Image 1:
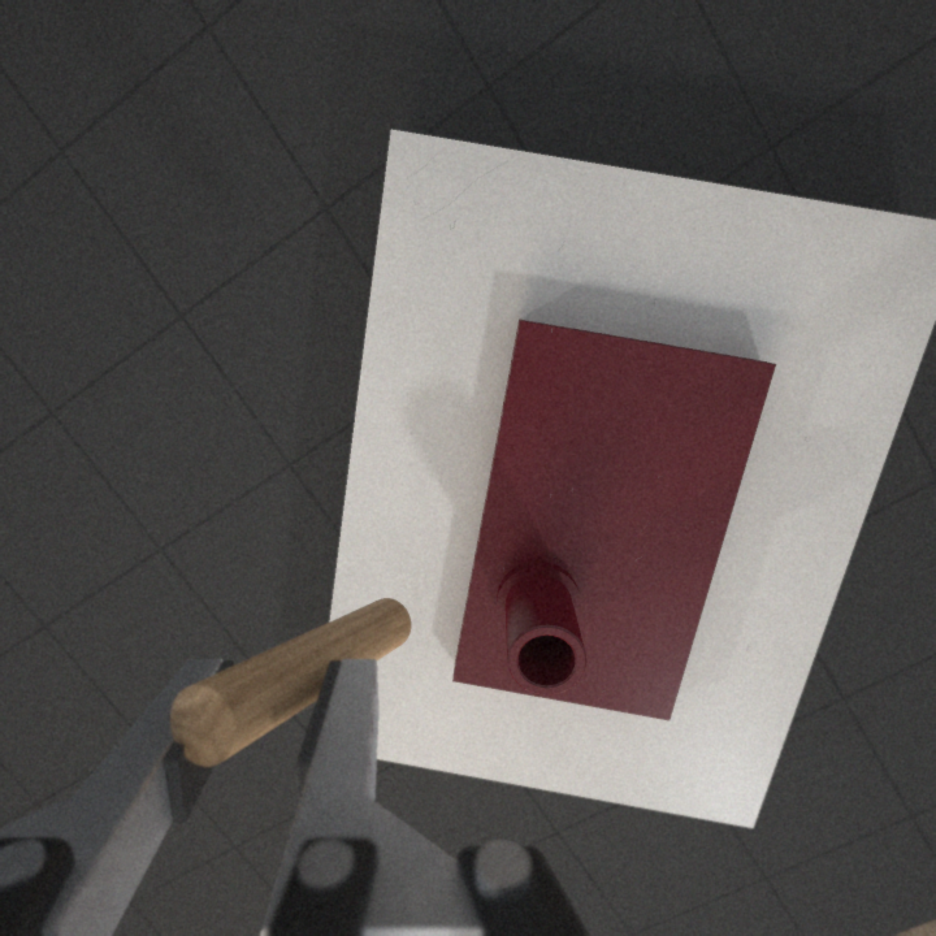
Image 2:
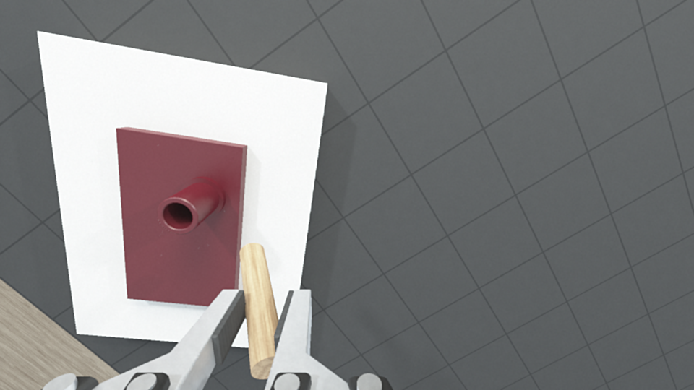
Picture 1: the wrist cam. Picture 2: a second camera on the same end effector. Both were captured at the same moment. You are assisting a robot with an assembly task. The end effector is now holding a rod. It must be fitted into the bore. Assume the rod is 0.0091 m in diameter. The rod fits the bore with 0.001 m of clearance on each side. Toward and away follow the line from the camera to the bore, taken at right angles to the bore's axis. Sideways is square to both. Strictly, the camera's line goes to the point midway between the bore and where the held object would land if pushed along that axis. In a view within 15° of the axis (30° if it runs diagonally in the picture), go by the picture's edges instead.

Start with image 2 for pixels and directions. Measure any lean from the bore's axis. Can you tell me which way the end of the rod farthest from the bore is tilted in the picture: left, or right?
Right
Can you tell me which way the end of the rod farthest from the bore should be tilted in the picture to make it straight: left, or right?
Left
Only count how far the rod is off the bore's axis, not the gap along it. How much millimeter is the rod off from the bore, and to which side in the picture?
30 mm to the right
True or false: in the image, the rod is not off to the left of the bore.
True
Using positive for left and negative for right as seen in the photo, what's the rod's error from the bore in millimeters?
-30 mm
